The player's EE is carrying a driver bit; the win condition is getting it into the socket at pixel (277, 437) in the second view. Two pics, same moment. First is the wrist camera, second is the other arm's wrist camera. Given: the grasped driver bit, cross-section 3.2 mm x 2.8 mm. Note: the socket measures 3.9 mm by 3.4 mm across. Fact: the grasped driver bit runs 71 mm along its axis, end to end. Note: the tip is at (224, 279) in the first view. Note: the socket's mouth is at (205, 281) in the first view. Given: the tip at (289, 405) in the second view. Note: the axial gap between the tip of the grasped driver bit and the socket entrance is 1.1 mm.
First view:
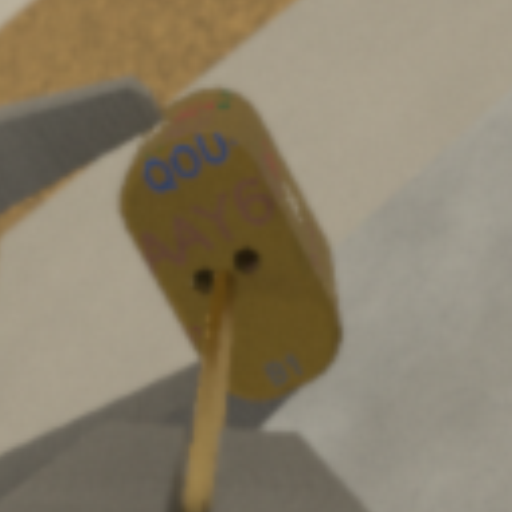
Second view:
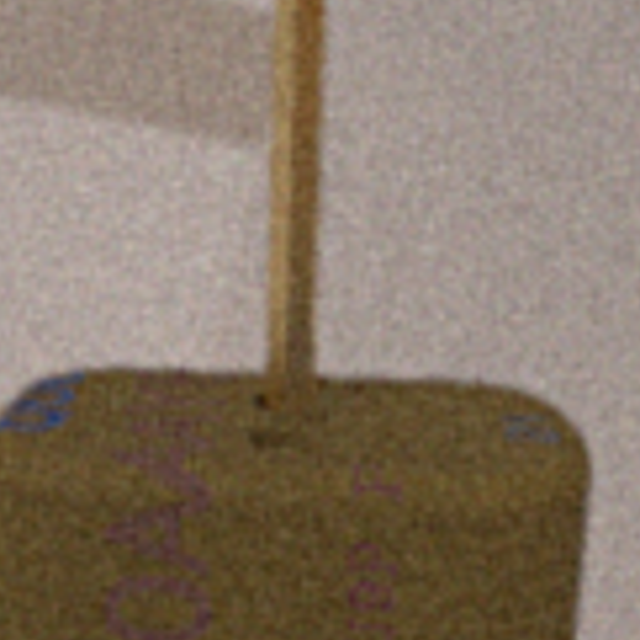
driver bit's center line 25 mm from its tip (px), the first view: (216, 351)
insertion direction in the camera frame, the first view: [0.06, -0.24, 0.97]
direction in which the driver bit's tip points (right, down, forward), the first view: [0.06, -0.24, 0.97]
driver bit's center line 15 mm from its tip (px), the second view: (297, 161)
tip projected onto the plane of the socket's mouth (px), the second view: (289, 422)
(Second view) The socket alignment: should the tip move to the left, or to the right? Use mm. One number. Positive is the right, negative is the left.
-0.7
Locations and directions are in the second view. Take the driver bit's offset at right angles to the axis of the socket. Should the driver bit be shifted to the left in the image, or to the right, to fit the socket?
It should be shifted to the left.
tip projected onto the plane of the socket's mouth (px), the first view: (225, 277)
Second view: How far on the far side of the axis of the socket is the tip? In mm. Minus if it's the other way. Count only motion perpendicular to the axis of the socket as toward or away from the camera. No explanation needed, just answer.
2.5
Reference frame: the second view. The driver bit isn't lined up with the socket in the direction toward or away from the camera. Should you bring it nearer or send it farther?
Nearer
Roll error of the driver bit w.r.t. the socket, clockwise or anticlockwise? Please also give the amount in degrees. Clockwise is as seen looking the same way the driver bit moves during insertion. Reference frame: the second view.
Unclear from this view: probably between 36° clockwise and 3° anticlockwise. I'd look again from closer, or from another side.
